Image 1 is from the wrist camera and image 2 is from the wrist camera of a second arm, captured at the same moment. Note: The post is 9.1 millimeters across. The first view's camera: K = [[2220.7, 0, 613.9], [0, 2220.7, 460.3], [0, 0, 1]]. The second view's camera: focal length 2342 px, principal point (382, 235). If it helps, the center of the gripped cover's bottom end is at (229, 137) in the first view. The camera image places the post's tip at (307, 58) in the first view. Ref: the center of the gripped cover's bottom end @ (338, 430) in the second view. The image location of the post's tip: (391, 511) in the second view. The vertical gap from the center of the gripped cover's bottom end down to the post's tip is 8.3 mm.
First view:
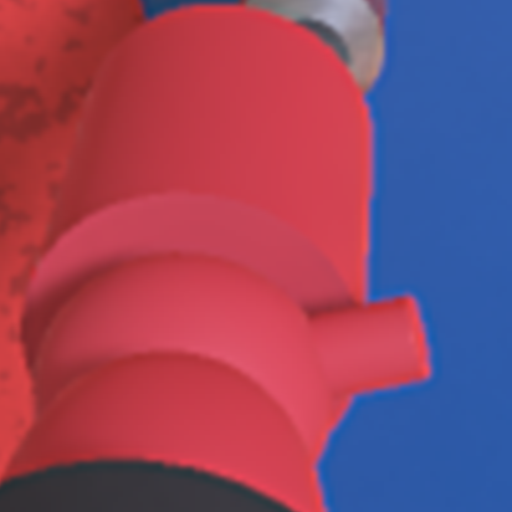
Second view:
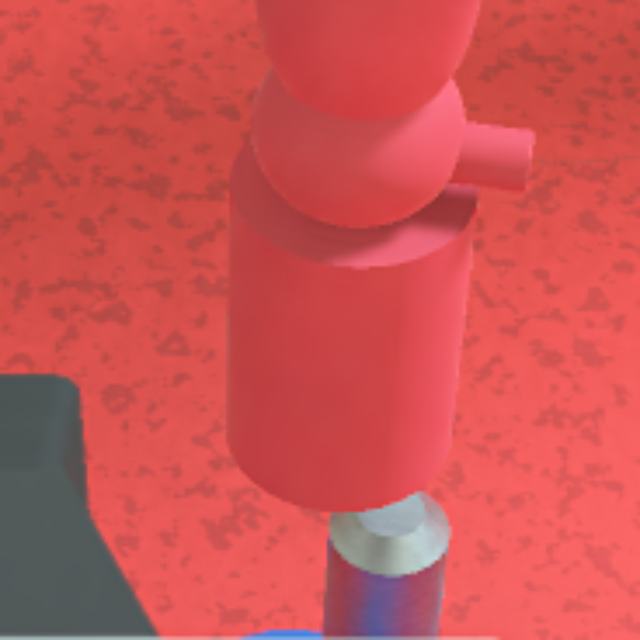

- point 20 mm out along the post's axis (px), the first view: (290, 209)
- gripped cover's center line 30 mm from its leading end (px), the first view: (181, 414)
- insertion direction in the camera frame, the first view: [-0.07, -0.55, 0.83]
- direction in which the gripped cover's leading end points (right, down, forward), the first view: [-0.07, -0.55, 0.83]
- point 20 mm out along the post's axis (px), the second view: (408, 318)
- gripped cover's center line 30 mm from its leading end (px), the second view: (359, 107)
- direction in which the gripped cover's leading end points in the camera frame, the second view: [-0.06, 0.74, 0.67]
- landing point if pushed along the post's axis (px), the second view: (333, 506)
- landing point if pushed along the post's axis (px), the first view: (239, 78)
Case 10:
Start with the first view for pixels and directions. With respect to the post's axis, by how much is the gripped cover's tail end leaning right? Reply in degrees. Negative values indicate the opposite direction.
0
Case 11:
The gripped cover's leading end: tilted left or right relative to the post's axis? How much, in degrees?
0°
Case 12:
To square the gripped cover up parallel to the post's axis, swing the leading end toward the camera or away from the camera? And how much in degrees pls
0°
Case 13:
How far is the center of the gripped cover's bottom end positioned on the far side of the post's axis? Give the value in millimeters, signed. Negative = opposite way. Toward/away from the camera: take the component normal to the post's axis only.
+2
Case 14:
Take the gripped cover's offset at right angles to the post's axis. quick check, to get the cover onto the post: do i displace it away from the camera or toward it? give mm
toward the camera, 2 mm
